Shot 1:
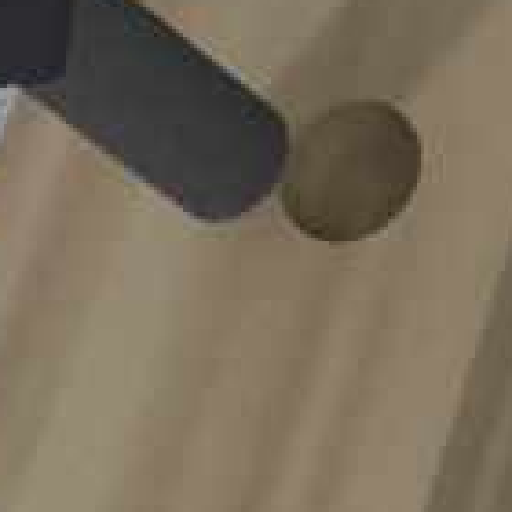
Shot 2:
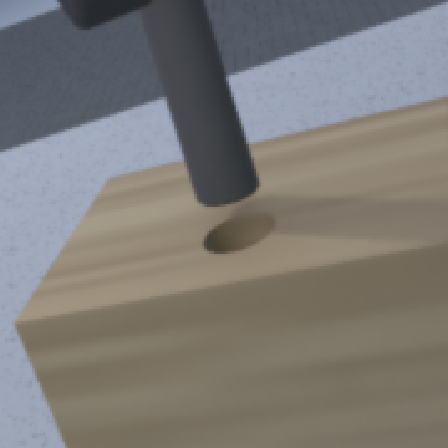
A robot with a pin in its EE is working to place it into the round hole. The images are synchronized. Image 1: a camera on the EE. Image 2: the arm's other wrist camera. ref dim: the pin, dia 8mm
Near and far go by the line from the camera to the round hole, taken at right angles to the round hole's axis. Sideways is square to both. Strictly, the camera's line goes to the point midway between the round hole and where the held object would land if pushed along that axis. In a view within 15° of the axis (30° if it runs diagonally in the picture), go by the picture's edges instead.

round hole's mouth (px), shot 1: (349, 170)
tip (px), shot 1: (235, 164)
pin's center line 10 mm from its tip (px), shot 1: (129, 82)
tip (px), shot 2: (229, 194)
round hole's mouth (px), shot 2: (239, 232)
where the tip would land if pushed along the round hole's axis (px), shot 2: (235, 210)
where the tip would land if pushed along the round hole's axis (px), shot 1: (254, 179)

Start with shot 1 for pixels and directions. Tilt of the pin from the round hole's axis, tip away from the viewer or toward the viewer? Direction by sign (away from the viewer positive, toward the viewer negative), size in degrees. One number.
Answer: -7

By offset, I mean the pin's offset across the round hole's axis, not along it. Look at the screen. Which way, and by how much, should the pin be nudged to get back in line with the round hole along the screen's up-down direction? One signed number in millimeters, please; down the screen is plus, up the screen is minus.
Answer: -3.8 mm

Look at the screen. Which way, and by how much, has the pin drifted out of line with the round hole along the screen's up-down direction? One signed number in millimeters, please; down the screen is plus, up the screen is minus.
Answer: +3.8 mm

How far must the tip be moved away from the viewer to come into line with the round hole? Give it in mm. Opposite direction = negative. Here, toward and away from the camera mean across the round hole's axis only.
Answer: -4.8

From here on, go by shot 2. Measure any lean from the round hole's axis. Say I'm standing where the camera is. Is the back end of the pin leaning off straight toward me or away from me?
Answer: Away

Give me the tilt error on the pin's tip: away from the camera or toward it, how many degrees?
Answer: Toward the camera, 5°
